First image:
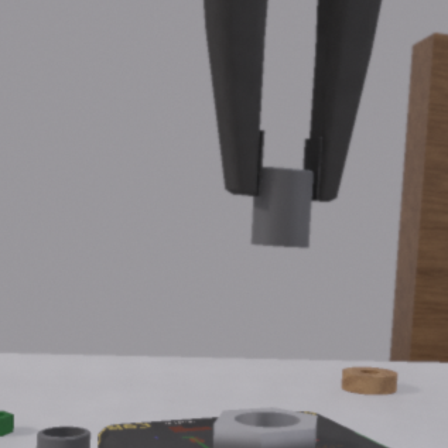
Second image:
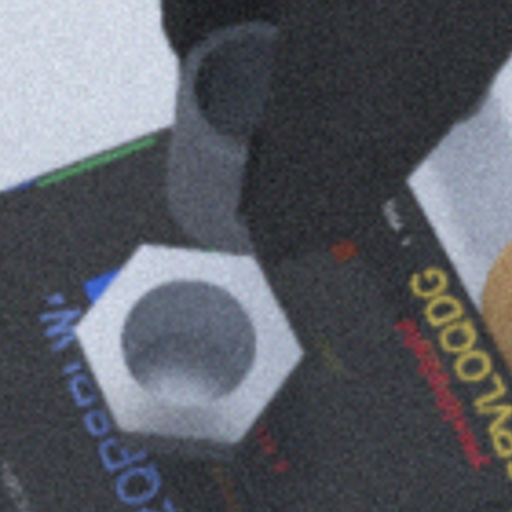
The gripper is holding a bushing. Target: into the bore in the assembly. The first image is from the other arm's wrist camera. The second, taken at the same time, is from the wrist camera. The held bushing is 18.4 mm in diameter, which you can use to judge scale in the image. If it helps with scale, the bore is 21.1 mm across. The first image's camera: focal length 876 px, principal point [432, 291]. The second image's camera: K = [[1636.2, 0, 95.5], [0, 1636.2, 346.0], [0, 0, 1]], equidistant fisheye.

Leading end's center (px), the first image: [280, 245]
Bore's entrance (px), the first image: [267, 419]
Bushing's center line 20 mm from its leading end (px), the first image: [283, 183]
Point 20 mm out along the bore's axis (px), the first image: [271, 357]
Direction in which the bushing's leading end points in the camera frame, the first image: [-0.07, 1.00, 0.07]
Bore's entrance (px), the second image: [188, 341]
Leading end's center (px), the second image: [240, 187]
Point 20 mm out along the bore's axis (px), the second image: [196, 292]
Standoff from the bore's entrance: 55.7 mm
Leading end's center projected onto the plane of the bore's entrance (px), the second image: [211, 345]
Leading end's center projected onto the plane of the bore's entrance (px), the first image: [269, 416]
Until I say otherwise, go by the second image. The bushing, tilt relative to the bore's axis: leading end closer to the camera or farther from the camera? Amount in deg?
Closer, 0.6°
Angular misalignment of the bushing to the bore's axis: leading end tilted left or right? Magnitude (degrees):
Left, 0.5°
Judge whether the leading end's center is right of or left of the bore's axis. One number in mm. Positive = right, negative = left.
3.5
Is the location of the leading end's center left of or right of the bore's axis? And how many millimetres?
Right, 3.5 mm
